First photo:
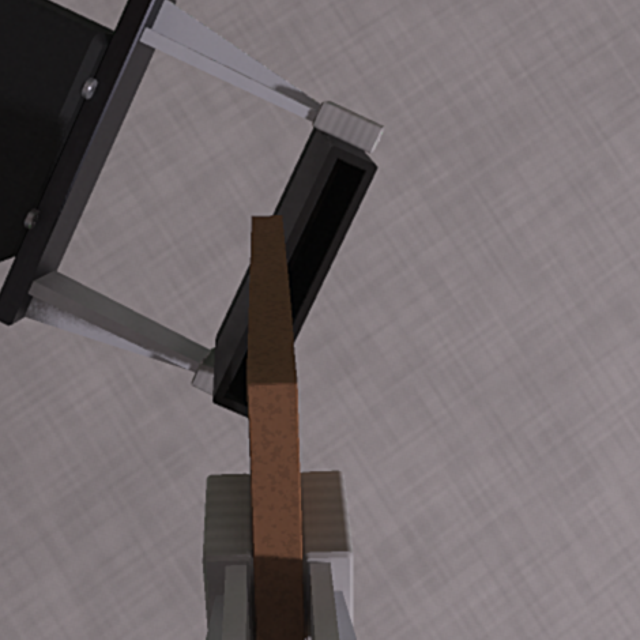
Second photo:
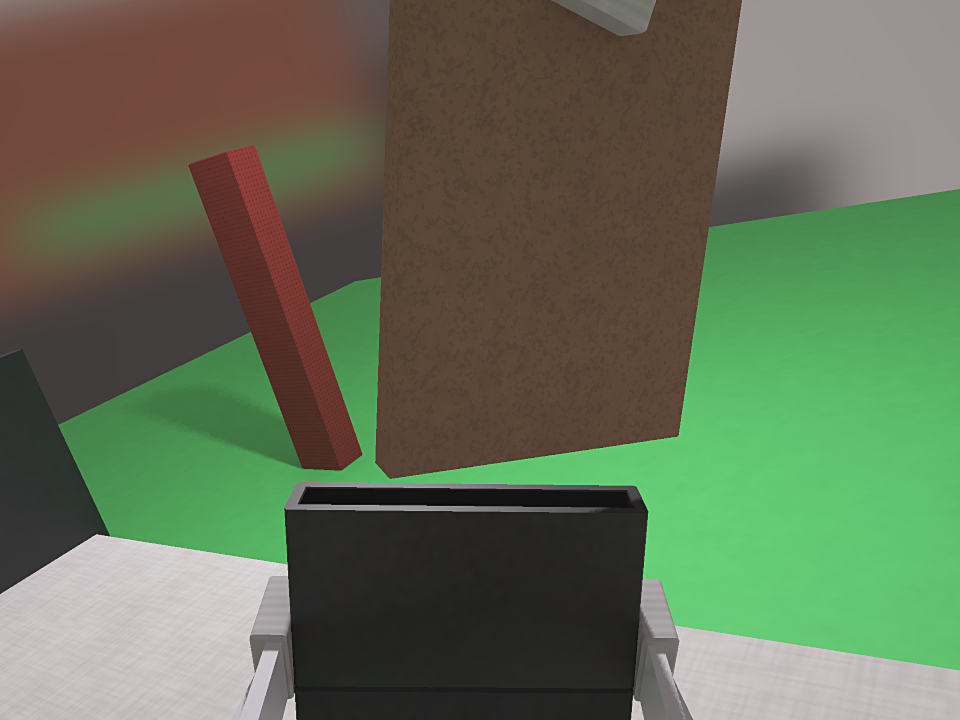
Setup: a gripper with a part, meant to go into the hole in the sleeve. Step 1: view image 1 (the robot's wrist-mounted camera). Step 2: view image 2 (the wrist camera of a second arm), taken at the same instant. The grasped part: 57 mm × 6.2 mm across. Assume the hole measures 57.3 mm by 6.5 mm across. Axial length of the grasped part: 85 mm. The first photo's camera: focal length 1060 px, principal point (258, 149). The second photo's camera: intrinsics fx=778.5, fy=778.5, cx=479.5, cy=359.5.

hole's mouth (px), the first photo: (293, 285)
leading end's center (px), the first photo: (271, 349)
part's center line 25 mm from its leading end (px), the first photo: (272, 400)
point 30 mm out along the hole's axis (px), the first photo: (303, 328)
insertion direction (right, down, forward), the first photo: [-0.02, -0.14, 0.99]
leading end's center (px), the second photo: (538, 449)
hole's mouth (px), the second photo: (467, 497)
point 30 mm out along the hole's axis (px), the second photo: (469, 330)
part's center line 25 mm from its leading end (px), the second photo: (551, 307)
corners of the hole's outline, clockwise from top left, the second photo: (306, 487), (626, 490), (633, 507), (299, 503)
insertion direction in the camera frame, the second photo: [-0.02, 0.96, 0.27]
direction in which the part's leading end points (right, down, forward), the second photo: [-0.07, 0.96, 0.27]
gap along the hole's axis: 9.1 mm
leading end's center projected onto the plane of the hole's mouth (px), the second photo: (536, 498)
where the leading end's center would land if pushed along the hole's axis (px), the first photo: (269, 336)
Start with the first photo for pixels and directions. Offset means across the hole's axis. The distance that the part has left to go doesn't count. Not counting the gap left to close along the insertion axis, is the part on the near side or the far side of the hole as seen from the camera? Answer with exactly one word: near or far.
far
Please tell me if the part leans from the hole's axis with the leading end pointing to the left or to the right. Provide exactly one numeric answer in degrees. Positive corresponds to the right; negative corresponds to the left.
+1.7
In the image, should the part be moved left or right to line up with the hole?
Right
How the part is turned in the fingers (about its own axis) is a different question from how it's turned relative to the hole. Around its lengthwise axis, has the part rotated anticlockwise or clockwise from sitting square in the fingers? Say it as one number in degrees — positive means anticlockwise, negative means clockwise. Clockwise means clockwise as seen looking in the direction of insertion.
0.0
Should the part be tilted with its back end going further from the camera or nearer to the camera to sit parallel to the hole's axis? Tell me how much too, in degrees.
2.3° nearer
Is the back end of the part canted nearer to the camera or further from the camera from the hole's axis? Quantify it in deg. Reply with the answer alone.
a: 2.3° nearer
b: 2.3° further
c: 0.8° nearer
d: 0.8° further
b
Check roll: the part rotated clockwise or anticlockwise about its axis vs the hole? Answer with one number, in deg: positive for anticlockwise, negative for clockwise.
+26.5
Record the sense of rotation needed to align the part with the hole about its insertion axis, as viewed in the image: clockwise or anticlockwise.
clockwise
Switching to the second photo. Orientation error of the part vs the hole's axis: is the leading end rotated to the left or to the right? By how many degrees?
2.8° left
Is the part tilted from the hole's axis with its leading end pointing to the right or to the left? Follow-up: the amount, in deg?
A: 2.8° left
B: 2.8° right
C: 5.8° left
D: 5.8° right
A
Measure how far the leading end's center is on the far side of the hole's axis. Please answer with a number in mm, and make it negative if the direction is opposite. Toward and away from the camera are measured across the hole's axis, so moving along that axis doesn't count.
+0.5
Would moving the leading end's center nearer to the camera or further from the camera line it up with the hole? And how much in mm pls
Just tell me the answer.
0.5 mm nearer
